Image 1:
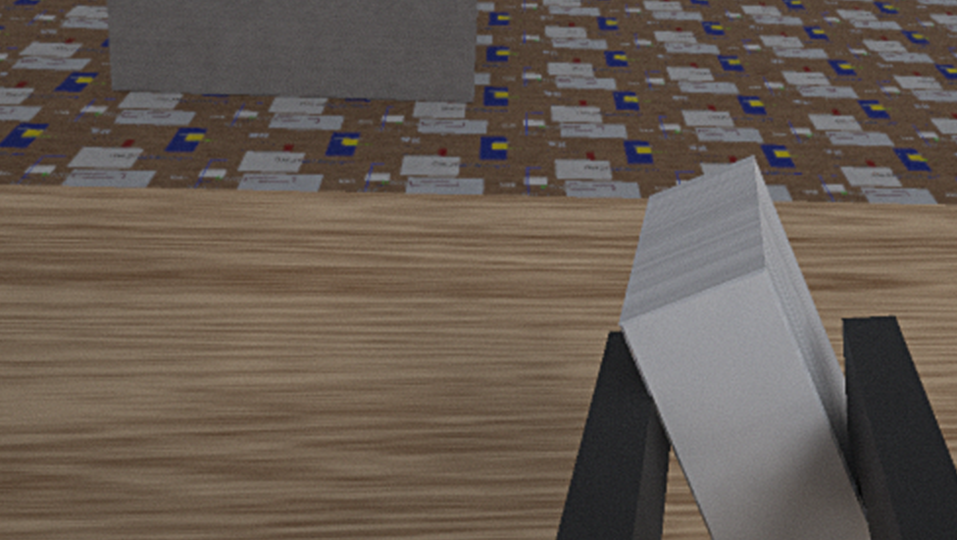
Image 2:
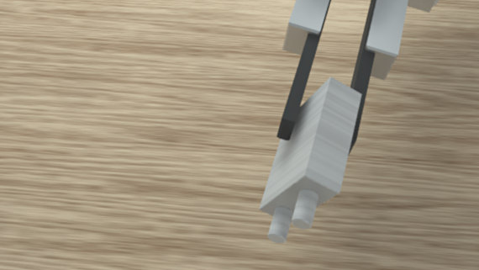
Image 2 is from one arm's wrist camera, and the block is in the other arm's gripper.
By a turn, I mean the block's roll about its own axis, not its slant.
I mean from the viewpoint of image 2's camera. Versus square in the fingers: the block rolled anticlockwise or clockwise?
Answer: clockwise
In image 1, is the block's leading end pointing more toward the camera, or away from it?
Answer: away
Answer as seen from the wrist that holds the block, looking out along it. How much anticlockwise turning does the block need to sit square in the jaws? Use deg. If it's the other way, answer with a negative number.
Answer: -18
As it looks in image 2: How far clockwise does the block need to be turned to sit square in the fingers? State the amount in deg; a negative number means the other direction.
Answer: -18
